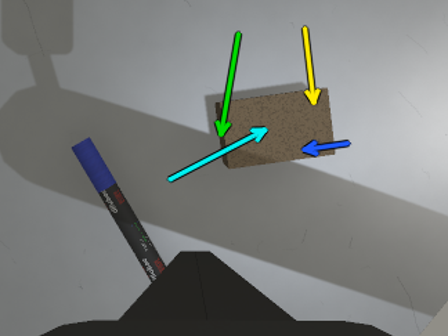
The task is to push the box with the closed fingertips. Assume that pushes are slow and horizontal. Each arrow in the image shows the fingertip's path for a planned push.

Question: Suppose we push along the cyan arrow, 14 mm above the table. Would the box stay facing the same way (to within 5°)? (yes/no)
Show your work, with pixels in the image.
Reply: The push goes from (170, 179) to (264, 130).
In the image, it goes mostly right.
The center of mass is at (271, 127).
The push's line passes through the center of mass.
Pushing right, through the center of mass, slides it with almost no turn.
Answer: yes
